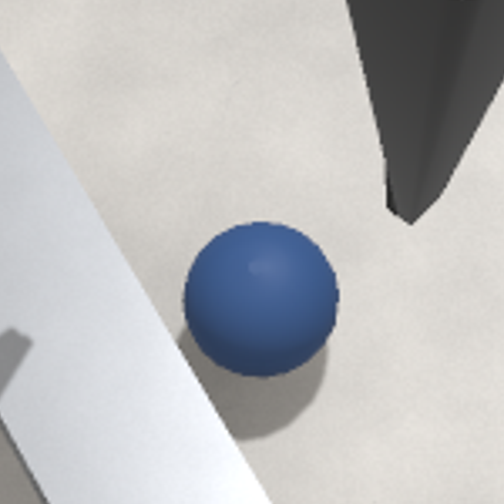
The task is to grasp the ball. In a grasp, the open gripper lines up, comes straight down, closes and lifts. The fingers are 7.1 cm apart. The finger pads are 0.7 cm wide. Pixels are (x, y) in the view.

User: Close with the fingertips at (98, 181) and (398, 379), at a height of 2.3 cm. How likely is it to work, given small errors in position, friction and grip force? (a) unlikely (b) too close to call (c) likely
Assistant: b
